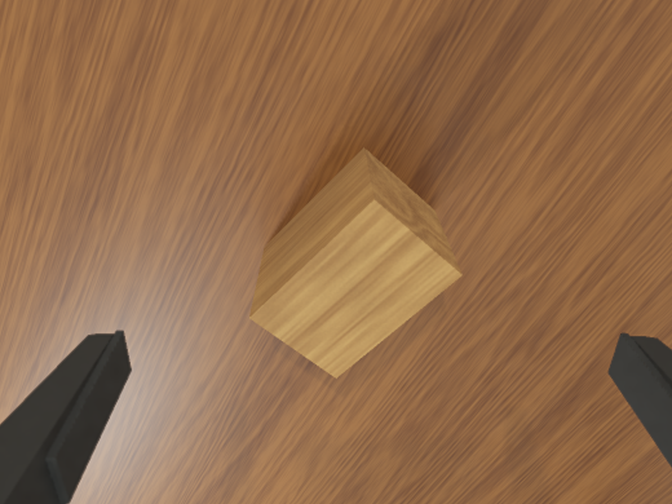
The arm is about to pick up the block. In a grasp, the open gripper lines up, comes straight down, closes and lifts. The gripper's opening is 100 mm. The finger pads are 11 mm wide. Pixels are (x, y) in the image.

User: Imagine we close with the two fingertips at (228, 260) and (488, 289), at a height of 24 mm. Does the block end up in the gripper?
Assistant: Yes
